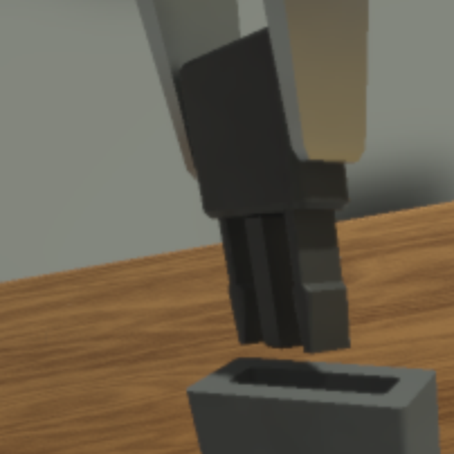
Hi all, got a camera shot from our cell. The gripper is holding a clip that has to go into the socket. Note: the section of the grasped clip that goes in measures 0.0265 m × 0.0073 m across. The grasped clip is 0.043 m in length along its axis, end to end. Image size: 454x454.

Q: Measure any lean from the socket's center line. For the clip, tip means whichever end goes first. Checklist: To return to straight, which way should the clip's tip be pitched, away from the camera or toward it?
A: The tip should be pitched 10° away from the camera.

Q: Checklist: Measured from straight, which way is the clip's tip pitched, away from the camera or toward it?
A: The tip is pitched 10° toward the camera.

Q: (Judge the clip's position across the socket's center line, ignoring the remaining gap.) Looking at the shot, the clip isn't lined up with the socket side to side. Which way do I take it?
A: Right

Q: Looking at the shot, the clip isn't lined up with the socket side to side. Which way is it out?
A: Left

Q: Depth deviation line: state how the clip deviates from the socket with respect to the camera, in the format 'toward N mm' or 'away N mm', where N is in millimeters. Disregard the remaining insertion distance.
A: away 6.7 mm
